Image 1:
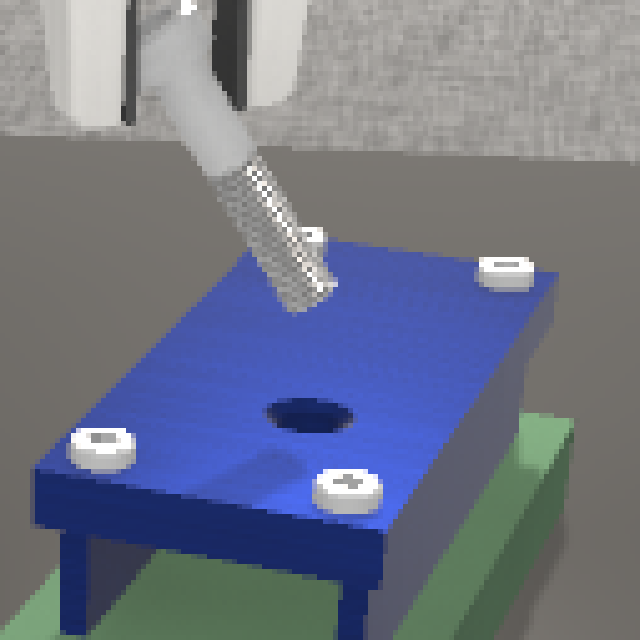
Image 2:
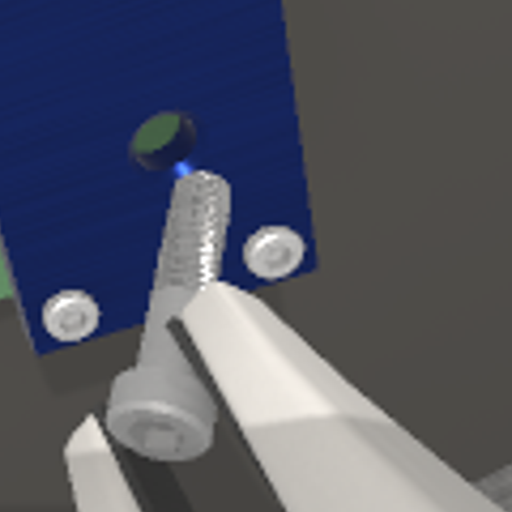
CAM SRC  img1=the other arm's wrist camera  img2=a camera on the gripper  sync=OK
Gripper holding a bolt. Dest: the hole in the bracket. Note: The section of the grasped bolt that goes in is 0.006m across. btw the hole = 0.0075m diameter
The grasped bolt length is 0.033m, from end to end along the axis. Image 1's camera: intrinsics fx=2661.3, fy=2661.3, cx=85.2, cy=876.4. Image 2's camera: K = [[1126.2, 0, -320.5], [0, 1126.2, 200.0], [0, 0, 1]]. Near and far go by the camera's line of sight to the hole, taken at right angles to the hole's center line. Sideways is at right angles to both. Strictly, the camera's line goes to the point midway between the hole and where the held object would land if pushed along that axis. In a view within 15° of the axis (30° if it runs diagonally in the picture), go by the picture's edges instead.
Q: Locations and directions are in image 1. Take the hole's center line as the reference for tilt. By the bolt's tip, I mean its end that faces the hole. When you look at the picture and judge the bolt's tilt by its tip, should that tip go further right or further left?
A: The tip should go further left.
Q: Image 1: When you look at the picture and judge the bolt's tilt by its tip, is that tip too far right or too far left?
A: The tip is too far right.
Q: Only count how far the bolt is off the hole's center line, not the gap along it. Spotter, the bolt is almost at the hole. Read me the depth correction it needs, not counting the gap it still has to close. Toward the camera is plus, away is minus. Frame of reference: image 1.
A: +1.3 mm
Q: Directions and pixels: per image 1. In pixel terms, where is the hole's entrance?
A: (309, 416)
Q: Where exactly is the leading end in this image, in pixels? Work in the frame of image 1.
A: (311, 297)
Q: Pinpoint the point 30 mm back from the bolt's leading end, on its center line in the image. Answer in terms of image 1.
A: (164, 48)
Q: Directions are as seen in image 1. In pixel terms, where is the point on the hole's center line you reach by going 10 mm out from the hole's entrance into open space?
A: (316, 326)
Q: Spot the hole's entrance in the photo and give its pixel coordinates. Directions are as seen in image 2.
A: (168, 146)
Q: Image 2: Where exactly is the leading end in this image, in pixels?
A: (202, 190)
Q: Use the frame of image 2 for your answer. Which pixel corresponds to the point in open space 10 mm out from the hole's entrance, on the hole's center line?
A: (204, 184)
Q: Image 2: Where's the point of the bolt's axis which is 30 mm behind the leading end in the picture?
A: (161, 410)
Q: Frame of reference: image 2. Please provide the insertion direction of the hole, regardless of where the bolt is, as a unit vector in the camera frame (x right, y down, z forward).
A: [-0.02, -0.47, 0.88]
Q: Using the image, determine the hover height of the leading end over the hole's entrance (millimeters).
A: 12.6 mm
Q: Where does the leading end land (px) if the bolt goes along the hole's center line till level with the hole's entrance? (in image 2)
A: (158, 142)
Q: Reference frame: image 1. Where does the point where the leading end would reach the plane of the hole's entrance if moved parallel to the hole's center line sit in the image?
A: (302, 410)
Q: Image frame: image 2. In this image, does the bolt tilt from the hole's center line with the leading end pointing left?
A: No
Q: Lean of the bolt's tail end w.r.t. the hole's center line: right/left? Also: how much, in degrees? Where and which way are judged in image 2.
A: Left, 33 degrees
